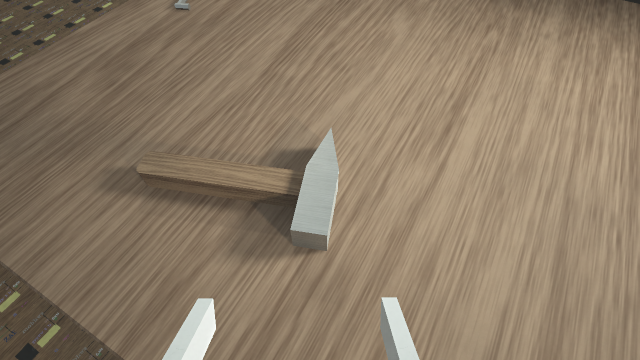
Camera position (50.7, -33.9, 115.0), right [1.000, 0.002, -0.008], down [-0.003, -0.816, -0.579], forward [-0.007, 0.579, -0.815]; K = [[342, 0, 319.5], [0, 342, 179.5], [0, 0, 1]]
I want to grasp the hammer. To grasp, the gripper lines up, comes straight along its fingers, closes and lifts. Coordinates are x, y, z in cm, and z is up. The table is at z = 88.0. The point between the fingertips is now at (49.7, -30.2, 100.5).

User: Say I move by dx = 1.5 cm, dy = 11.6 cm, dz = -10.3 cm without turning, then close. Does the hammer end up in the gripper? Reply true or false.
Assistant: true

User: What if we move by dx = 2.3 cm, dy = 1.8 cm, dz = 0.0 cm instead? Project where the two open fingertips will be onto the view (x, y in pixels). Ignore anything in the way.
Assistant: (276, 268) and (429, 267)

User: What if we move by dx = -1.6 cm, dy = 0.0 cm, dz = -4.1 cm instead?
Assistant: (205, 332) and (337, 331)
